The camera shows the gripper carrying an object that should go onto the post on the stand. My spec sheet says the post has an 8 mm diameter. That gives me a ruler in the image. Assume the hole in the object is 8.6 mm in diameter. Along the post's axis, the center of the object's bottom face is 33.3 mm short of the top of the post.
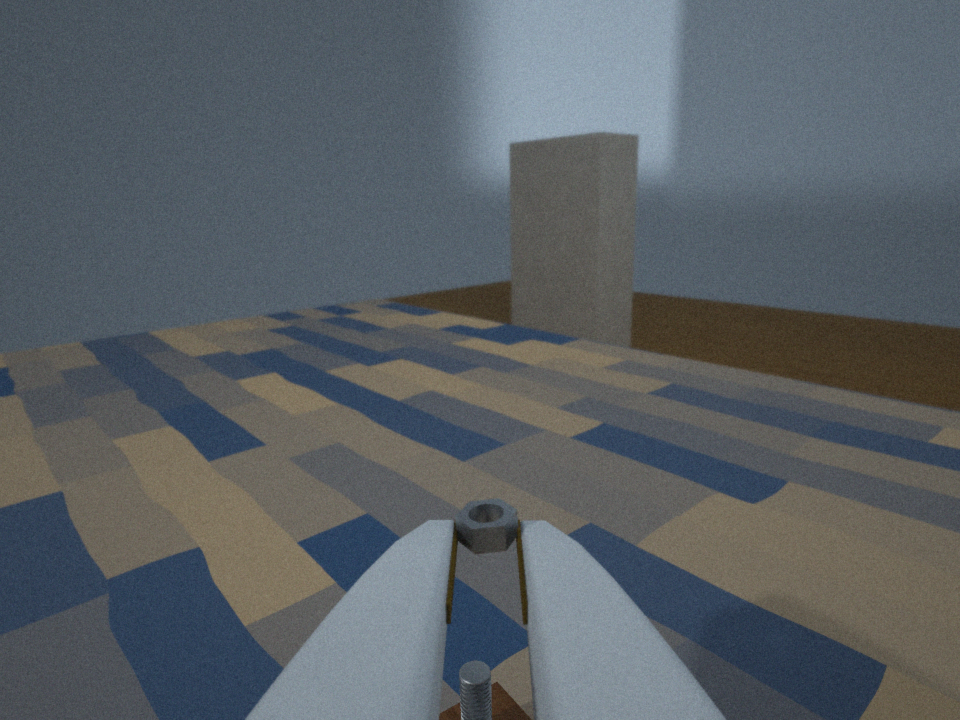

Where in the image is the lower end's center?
(488, 538)
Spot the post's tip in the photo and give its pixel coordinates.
(475, 671)
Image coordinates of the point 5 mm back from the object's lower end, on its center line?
(486, 519)
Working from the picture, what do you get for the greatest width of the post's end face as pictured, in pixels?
31
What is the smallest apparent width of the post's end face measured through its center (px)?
24
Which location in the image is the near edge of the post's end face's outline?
(475, 683)
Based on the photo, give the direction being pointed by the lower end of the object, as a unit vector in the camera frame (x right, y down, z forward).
[0.08, 0.96, 0.27]
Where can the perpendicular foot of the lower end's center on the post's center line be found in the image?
(470, 551)
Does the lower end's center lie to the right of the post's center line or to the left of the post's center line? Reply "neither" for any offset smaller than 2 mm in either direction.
Right
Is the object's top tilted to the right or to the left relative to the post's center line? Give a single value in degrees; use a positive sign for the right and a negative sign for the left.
-3
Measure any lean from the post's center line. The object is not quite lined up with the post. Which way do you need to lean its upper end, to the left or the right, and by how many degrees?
To the right, 3°
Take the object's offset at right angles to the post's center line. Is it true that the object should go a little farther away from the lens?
No
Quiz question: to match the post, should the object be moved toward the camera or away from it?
Toward it
